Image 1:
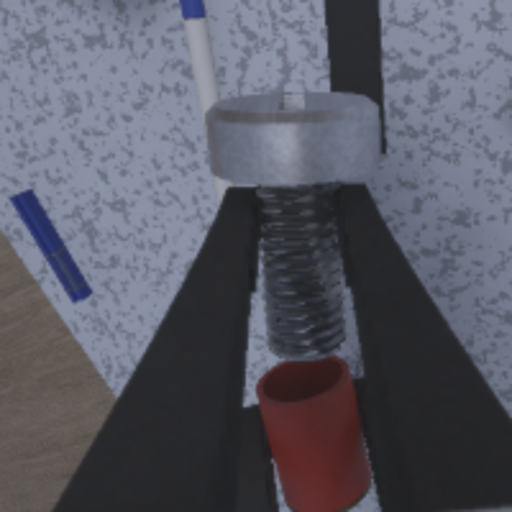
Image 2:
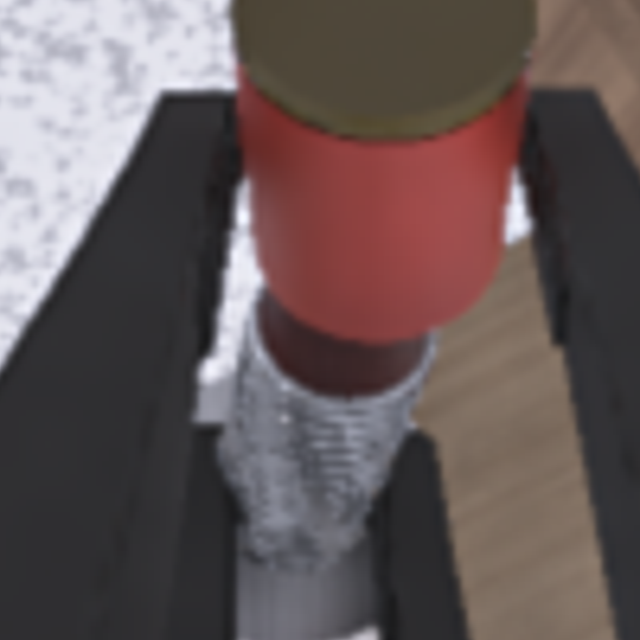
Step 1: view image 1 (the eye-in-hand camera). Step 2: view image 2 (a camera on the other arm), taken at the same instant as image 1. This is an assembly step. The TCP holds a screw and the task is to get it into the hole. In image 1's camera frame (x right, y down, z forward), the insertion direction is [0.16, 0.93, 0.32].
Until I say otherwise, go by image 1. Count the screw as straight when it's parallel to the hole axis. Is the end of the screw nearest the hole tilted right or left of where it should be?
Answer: left
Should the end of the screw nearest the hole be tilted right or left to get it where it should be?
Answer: right
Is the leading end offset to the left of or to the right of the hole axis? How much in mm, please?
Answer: Right, 3.0 mm
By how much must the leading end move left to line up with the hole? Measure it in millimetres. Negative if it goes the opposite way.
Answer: 3.0
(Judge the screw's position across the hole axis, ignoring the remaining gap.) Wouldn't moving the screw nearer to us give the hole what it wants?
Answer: No
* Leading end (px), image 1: (307, 343)
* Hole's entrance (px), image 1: (302, 377)
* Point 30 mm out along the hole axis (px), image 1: (277, 272)
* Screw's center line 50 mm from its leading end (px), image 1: (295, 144)
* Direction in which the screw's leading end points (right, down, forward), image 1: [0.02, 0.95, 0.32]
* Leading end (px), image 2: (345, 321)
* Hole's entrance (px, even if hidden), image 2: (379, 229)
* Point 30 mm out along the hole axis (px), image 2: (375, 366)
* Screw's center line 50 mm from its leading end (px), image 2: (287, 512)
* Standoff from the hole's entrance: 11.4 mm
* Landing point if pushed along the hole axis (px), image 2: (344, 265)
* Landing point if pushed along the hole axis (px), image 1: (316, 383)
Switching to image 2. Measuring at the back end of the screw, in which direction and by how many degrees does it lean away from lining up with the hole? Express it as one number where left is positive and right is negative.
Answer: +8°
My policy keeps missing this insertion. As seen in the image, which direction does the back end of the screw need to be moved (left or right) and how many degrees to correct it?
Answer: Right, 8 degrees
